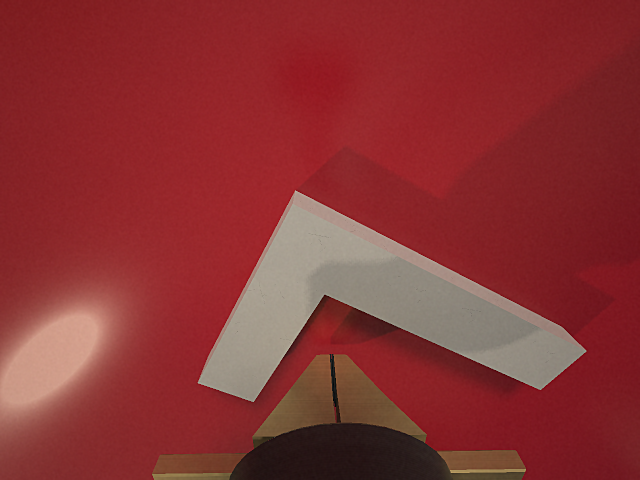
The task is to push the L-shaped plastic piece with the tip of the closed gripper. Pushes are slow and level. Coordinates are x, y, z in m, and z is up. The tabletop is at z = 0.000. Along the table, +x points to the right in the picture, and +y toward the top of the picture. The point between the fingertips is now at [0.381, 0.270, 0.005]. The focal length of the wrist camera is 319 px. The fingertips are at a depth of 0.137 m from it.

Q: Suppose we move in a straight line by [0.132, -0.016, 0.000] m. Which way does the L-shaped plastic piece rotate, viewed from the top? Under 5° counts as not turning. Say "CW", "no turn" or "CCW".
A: no turn
